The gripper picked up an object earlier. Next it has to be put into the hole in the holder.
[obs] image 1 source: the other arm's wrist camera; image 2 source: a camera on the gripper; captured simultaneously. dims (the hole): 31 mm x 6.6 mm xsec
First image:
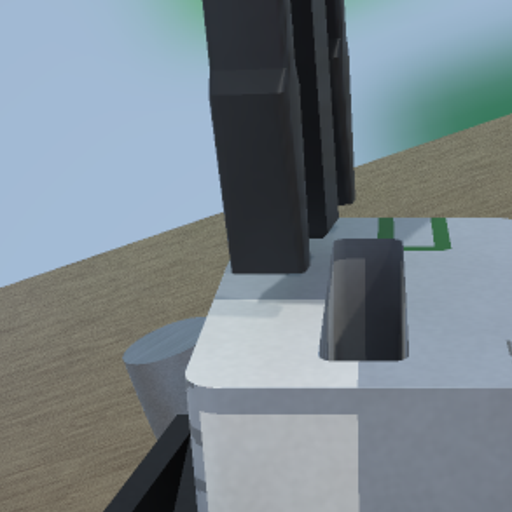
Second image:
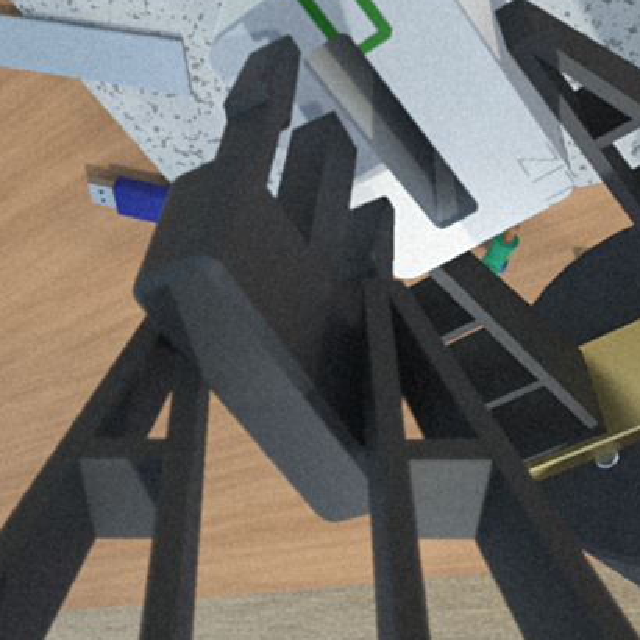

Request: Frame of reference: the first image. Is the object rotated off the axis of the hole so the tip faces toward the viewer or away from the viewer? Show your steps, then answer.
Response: Tip at [300, 231]
10 mm back along its center line: [291, 112]
If it were straight, that would be at [296, 113]
The difference has a component of 1.0 px away from the viewer
At about 2.25 px/mm, that's 1.0 / 2.25 = 0.4 mm
Its back end leans asin(0.4 / 10) = 2° that way, so its tip points toward the viewer
=> Toward

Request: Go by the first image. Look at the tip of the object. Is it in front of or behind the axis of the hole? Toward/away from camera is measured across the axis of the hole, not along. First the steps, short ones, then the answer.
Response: The first image: tip at [300, 231], hole at [366, 291]
The second image: tip at [325, 137], hole at [395, 138]
Let g be the gap along the axis, d the offset away from the first image's camera, and s the offset to the right in the first image
s ≈ -5.5 mm
In the first image it looks 5.2 mm out along the axis: 0.95 g + 0.32 d + 0.01 s = 5.2
In the second image it looks -0.5 mm out along the axis: 0.52 g - 0.7 d - 0.49 s = -0.5
Solving: g = 3.2 mm, d = 6.9 mm
=> Behind

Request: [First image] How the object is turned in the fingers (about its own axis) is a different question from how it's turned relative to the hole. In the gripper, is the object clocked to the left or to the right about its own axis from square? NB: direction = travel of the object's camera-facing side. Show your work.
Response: Across its tip, its midline runs from [267, 232] to [333, 231]
Square in the fingers, that would run from [276, 228] to [326, 235]
So it's rolled about 31° to the right
=> Right

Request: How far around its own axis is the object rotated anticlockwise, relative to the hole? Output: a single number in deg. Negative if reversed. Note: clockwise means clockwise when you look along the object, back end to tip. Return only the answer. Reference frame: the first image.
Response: -7

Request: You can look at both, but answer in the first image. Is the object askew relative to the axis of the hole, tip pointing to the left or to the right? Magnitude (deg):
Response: Right, 3°

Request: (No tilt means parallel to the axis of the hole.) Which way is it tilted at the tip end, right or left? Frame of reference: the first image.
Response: right
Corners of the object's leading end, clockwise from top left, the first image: [297, 199], [356, 198], [304, 273], [230, 274]
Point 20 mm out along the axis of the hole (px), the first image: [364, 35]
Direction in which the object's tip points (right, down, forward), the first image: [0.05, 0.89, 0.45]
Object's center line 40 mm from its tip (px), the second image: [282, 361]
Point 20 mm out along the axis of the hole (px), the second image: [398, 234]
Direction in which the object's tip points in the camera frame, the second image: [0.12, -0.68, 0.72]
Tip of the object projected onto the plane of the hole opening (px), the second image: [326, 123]
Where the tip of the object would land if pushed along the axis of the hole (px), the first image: [302, 266]

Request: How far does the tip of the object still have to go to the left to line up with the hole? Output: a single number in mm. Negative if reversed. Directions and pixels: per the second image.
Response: -8.6

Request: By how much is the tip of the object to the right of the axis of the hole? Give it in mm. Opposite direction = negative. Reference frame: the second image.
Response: -8.6
